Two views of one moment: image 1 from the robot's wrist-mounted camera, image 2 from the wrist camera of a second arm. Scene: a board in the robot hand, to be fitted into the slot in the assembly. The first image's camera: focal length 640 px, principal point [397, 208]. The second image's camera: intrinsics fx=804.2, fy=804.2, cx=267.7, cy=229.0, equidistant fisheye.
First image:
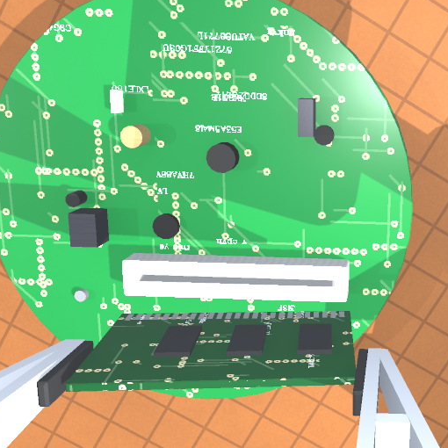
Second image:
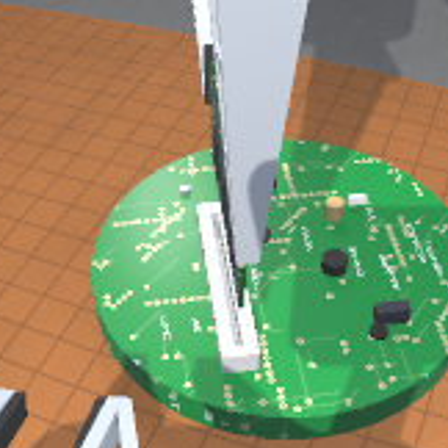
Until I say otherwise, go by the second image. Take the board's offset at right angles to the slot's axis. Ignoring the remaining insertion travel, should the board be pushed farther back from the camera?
Yes.

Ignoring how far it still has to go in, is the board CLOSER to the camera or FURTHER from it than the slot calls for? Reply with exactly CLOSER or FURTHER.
CLOSER

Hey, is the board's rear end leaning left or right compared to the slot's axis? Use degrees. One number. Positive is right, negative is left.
0.5

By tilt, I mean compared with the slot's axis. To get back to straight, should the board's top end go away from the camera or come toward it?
Away

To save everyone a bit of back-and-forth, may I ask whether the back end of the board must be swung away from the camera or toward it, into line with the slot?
Away
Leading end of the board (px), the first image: [238, 315]
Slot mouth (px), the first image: [235, 281]
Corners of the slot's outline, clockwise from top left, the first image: [138, 274], [330, 280], [330, 287], [139, 281]
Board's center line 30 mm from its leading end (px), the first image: [217, 375]
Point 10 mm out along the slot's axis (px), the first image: [225, 294]
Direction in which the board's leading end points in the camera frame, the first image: [-0.11, -0.22, 0.97]
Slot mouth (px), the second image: [225, 272]
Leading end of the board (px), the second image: [227, 226]
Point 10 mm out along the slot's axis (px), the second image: [224, 246]
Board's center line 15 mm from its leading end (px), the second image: [226, 186]
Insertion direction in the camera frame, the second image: [-0.02, 0.73, 0.68]
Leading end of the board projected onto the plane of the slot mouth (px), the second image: [228, 289]
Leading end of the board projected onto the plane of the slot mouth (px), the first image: [260, 282]
